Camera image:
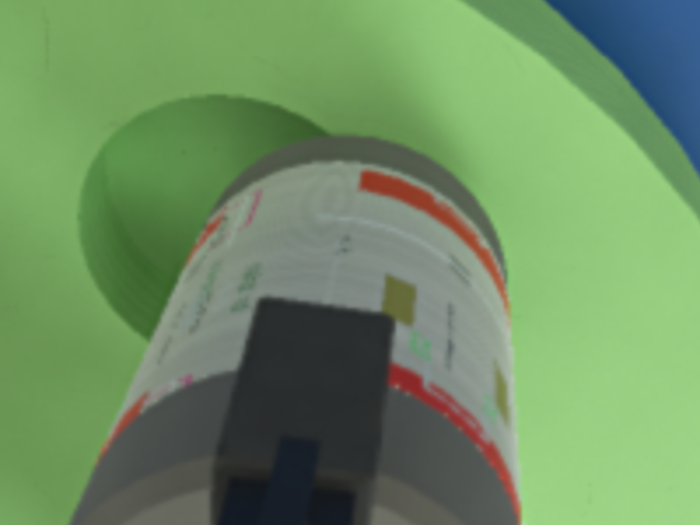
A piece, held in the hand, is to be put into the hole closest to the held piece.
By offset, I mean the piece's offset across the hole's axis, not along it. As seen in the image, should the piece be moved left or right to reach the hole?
Left
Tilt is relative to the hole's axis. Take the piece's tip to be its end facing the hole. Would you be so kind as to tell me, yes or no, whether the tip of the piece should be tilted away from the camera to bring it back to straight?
No
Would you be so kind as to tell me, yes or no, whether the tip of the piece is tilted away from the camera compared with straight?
Yes
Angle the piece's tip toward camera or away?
toward
